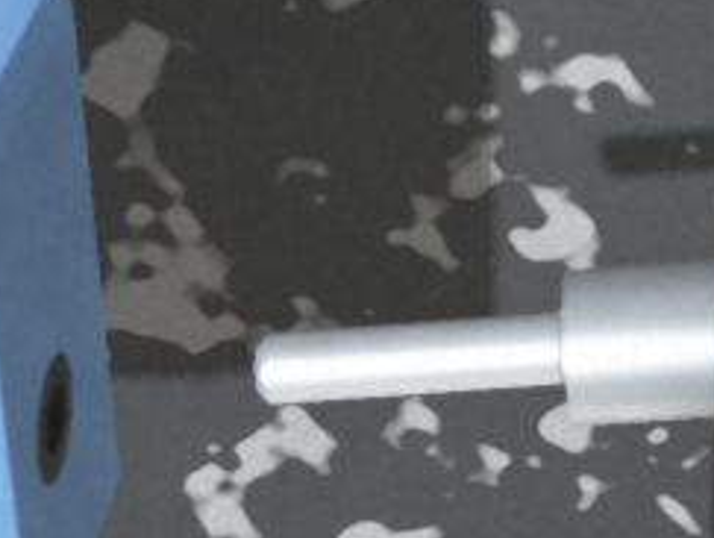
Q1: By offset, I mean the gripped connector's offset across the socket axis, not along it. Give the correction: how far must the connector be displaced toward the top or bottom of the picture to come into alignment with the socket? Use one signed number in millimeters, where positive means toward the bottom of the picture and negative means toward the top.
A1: +2.9 mm

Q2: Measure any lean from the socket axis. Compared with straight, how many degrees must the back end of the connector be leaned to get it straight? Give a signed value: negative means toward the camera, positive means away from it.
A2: +4.0°

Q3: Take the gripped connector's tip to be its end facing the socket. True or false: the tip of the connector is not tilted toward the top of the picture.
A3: True

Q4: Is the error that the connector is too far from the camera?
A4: No

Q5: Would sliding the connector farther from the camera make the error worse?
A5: No

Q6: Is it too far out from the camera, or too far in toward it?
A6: Too far in toward the camera, 1.5 mm.
